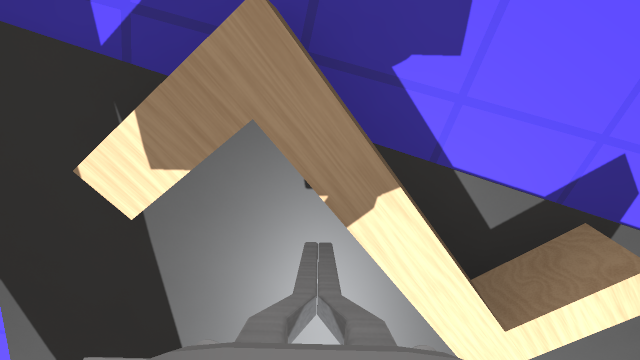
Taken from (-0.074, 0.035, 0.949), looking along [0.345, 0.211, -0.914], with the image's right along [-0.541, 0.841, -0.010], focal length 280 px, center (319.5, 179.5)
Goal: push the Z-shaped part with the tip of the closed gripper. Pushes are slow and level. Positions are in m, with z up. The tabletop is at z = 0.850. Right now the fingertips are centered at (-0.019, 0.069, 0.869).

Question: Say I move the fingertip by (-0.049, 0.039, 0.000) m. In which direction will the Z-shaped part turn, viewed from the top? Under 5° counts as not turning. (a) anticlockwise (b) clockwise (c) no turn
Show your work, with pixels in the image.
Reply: The push goes from (318, 252) to (501, 204).
In the image, it goes mostly right.
The center of mass is at (391, 221). Projected to the push's height, it's at (395, 230).
The push's line passes through the center of mass.
Pushing right, through the center of mass, slides it with almost no turn.
Answer: c

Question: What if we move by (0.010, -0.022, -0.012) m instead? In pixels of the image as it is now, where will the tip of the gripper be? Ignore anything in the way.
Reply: (256, 226)
